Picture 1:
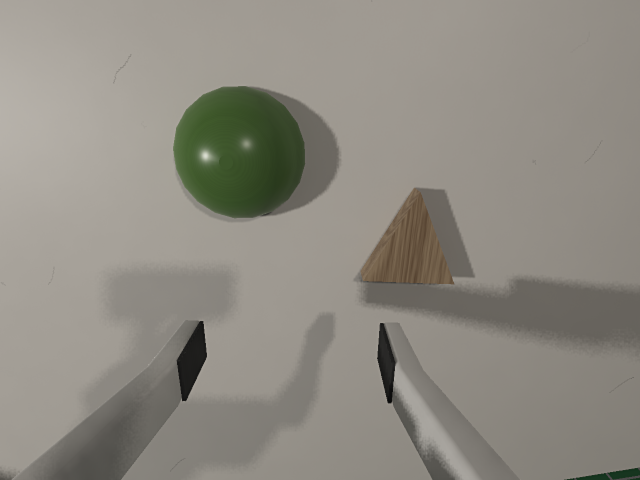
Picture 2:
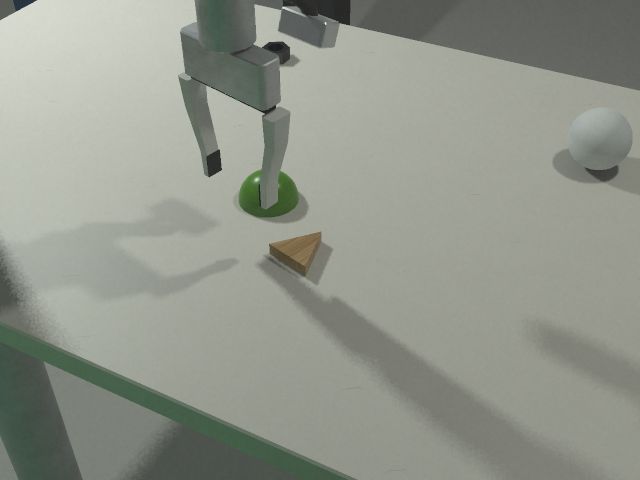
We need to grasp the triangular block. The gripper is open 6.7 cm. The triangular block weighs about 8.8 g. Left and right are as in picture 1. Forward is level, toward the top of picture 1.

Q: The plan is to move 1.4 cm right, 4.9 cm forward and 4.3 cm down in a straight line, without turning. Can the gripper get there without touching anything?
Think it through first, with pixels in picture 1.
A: Path of the gripper's tip: (292, 339) to (327, 193)
Height above the table: 6.4 cm to 2.0 cm
After 5.6 cm, a finger hits the dome at (231, 194).
Answer: No.
